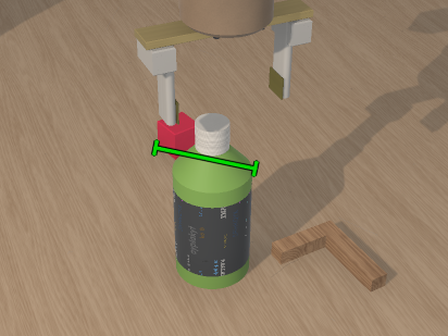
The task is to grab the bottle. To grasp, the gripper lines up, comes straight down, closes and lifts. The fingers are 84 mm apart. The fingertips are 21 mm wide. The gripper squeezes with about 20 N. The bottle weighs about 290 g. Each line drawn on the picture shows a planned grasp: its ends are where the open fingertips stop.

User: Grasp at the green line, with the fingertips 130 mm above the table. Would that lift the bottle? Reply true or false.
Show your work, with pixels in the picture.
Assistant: Open fingertips: (155, 147) and (255, 168)
Way in: clear.
The fingers overlap it by 21 mm from their tips.
They meet a corner or a slope.
That's too steep for friction to hold.
Answer: false
